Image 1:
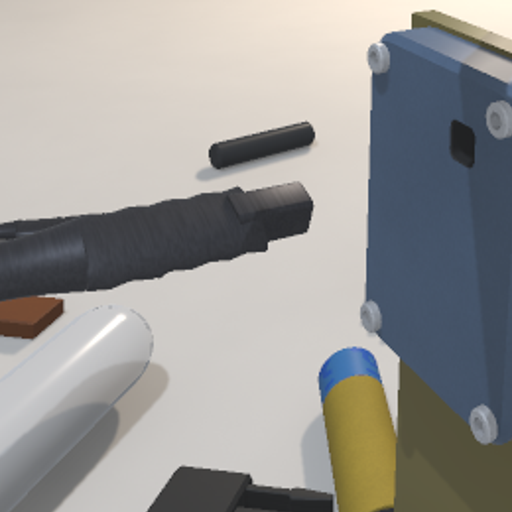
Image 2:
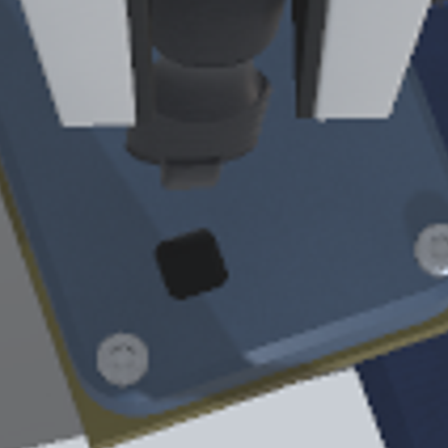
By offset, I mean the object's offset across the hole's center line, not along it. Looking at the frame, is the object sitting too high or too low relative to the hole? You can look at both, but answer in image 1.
Too low

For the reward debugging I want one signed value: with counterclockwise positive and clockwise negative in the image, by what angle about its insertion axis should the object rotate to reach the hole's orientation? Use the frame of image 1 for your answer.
16°

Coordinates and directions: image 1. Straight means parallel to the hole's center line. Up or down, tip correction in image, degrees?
Up 3°

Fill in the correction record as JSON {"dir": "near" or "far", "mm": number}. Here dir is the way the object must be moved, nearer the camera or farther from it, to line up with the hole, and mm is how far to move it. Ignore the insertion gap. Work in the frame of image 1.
{"dir": "near", "mm": 2.4}

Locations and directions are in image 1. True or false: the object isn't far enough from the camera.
False

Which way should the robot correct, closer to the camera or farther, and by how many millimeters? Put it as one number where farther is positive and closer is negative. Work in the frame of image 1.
-2.4 mm
